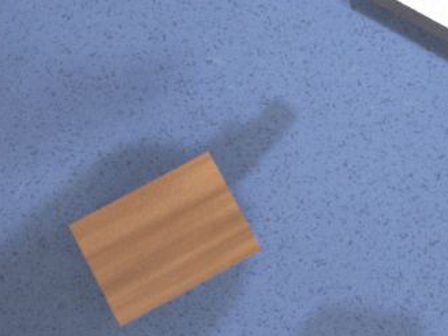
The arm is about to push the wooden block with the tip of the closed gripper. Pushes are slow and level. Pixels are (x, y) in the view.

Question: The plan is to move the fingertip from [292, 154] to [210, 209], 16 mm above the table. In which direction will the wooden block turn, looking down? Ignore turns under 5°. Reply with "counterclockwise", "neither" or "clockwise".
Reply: neither

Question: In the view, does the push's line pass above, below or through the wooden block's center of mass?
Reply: Through it

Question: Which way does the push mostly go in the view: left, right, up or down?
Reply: left
